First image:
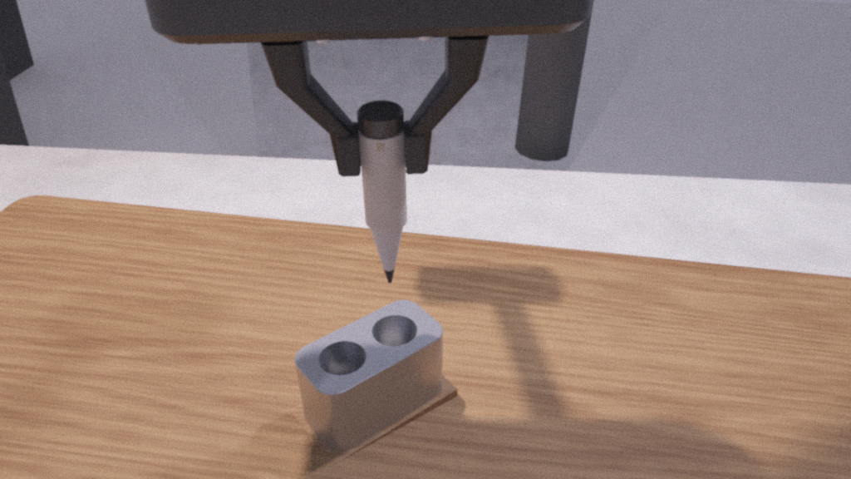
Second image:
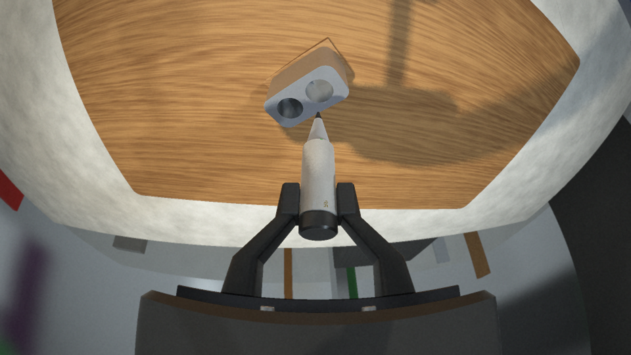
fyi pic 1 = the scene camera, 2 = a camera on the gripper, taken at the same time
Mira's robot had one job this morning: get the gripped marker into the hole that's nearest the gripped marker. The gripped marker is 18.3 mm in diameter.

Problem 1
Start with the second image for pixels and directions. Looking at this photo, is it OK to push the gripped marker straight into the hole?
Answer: Yes. It's lined up and straight, so push it straight in.
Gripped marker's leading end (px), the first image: (389, 282)
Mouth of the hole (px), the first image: (394, 330)
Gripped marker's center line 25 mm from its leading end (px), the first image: (387, 238)
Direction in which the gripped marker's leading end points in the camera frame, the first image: [0.01, 0.81, 0.58]
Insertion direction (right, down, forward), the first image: [0.01, 0.82, 0.58]
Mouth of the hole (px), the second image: (319, 91)
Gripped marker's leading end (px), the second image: (318, 112)
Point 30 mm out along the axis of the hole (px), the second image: (319, 114)
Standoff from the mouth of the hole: 0.029 m
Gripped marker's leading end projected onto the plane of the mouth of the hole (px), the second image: (318, 90)
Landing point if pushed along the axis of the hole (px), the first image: (392, 328)
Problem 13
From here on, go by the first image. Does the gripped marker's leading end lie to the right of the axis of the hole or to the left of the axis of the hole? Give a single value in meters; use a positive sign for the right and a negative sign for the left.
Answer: -0.001
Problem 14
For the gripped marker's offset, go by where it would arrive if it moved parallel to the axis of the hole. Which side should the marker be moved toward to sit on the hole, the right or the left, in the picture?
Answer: right
